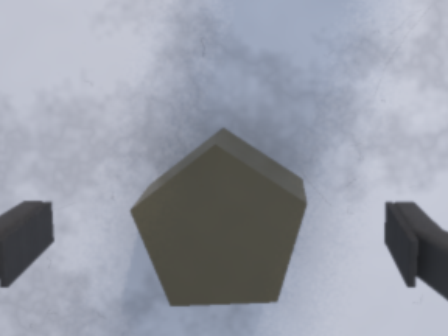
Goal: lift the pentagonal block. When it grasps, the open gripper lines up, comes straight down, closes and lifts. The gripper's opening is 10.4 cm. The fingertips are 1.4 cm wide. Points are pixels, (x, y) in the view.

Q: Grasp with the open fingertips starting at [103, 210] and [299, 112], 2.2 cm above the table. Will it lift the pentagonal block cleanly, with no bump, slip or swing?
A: Yes
